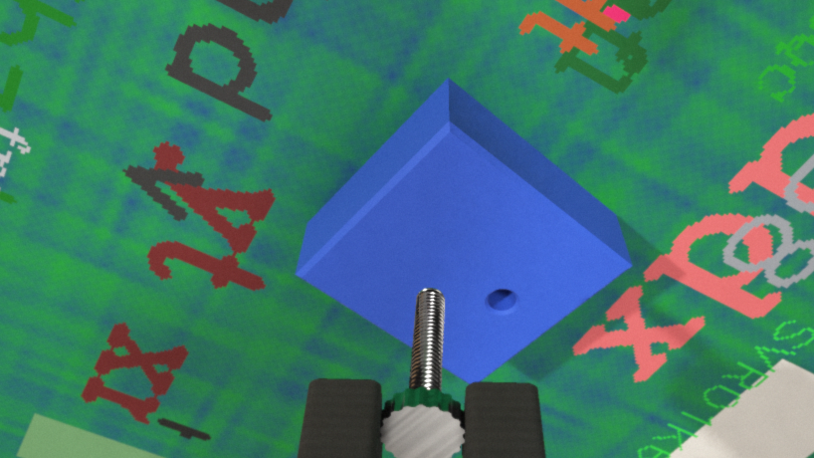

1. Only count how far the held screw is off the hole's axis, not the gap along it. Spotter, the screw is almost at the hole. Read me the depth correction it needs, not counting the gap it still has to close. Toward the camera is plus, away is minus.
-27 mm
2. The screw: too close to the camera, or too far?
Too close
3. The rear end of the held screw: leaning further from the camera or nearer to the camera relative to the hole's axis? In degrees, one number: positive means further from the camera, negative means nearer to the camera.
-2
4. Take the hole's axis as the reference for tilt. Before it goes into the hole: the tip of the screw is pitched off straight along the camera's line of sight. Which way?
Away from the lens
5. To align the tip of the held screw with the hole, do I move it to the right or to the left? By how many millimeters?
11 mm right
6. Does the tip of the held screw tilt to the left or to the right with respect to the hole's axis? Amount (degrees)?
2° right
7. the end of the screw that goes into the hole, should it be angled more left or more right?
left
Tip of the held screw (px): (430, 298)
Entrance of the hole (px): (502, 302)
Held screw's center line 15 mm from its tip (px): (425, 377)
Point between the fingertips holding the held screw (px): (423, 411)
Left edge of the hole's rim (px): (487, 302)
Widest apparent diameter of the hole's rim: 29 px
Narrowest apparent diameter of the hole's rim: 22 px
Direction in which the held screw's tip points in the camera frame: [0.04, -0.54, 0.84]
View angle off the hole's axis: 42°
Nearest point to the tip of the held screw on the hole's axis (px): (514, 426)
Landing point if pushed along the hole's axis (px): (432, 183)
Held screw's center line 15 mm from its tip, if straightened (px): (429, 380)
